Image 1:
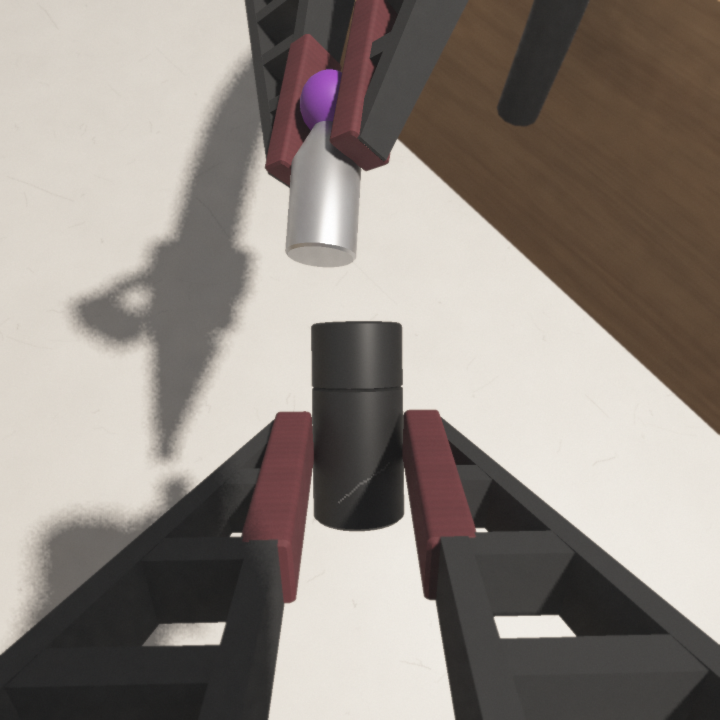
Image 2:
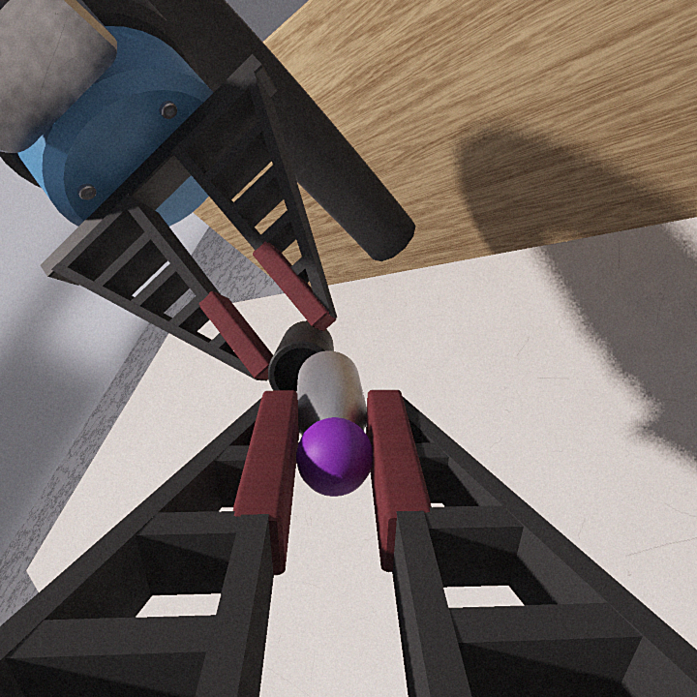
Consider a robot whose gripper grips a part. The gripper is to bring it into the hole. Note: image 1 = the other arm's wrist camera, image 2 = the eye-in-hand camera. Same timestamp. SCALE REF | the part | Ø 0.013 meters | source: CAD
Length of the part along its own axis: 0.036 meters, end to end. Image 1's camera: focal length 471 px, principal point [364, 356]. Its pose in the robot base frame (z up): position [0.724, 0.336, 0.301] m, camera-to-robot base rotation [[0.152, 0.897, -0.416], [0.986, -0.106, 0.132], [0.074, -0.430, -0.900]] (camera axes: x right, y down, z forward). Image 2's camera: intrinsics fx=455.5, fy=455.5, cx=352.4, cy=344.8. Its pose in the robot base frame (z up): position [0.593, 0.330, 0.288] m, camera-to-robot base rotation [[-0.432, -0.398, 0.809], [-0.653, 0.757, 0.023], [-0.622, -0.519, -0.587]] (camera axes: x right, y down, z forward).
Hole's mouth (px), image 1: [356, 323]
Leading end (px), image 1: [320, 257]
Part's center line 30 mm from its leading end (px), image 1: [330, 104]
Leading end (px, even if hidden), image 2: [328, 378]
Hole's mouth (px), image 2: [301, 374]
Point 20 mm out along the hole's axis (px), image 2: [296, 401]
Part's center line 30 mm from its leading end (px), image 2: [334, 457]
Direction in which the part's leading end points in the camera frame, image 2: [-0.08, -0.33, 0.94]
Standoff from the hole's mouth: 12.4 mm
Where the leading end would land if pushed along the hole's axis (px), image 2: [328, 364]
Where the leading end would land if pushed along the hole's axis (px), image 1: [321, 325]
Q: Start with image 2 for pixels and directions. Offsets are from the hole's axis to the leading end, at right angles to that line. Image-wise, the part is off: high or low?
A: High
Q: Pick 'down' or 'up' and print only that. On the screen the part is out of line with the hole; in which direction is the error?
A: up
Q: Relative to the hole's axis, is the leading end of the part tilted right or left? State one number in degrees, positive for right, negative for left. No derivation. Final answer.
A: -2
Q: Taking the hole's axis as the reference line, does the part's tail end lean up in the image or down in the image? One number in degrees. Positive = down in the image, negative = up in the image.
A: +8
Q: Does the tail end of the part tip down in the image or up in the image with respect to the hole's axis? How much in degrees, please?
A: Down, 8°
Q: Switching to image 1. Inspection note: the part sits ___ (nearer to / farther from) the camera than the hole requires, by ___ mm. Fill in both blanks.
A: Farther from, 2.7 mm
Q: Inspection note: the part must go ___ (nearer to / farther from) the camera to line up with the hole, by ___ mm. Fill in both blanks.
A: Nearer to, 2.7 mm
